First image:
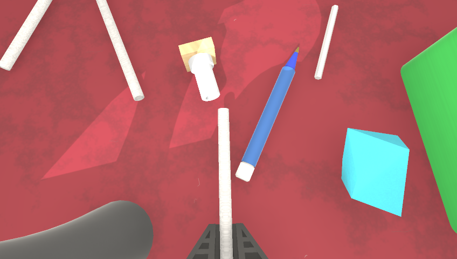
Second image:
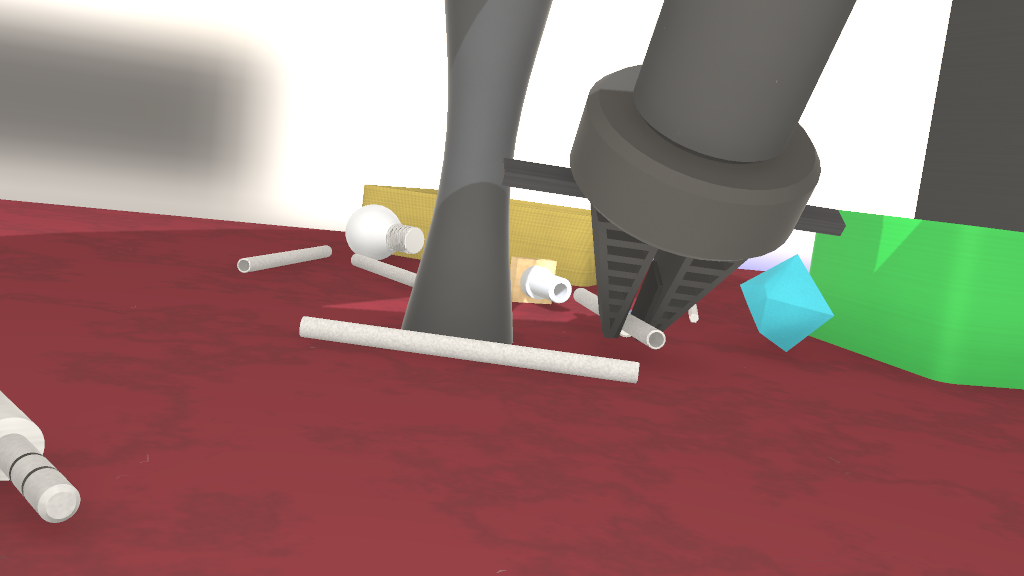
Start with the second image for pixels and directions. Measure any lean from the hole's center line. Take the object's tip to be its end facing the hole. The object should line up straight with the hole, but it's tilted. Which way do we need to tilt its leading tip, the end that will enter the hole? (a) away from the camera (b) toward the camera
b

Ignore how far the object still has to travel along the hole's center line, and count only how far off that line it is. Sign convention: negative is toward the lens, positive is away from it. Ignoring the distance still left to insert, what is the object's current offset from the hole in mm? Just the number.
5.3

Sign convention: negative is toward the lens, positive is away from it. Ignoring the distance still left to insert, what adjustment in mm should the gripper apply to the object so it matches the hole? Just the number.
-5.3

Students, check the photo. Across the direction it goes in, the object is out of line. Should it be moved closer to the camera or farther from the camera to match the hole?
Closer
